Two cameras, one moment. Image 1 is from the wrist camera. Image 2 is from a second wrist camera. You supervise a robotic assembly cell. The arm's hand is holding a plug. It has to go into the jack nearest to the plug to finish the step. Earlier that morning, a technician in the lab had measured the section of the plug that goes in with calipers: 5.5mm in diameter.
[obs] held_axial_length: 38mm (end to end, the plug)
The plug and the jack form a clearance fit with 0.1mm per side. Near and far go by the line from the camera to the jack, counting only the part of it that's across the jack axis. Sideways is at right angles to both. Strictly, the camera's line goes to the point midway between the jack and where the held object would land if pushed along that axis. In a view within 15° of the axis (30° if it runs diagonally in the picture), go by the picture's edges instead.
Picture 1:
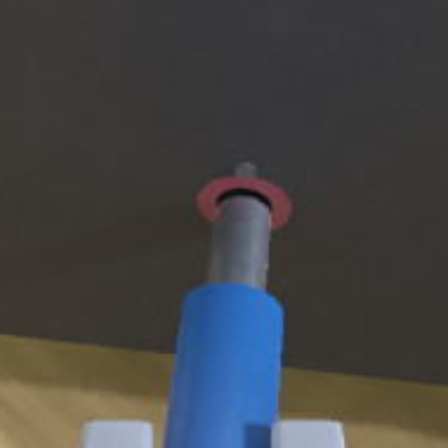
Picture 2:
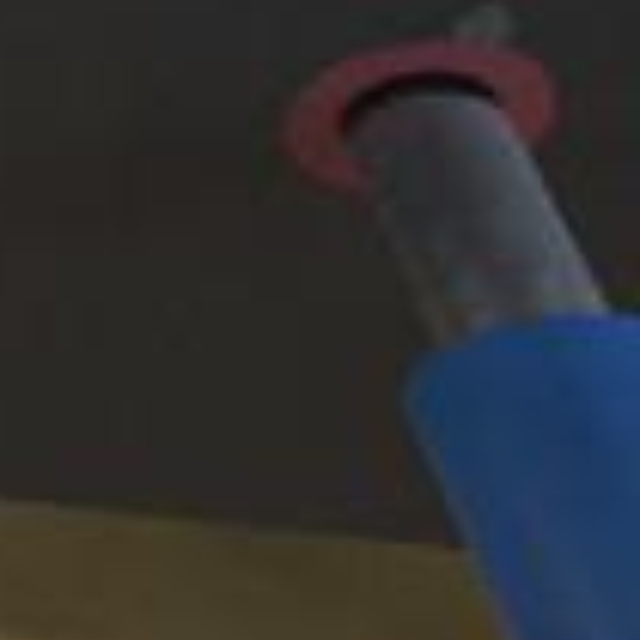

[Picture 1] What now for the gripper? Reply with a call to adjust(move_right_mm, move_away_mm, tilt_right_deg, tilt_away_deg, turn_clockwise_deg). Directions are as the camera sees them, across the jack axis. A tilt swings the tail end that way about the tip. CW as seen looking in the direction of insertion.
adjust(0.0, 0.0, 0, -1, 0)
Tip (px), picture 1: (244, 207)
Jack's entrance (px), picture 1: (244, 205)
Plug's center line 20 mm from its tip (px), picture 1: (222, 411)
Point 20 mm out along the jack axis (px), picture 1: (222, 407)
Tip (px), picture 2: (420, 120)
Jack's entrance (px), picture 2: (417, 115)
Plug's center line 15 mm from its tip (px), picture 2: (605, 495)
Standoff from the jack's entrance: 0.2 mm
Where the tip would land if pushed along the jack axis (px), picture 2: (418, 116)
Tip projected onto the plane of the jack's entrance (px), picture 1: (244, 205)
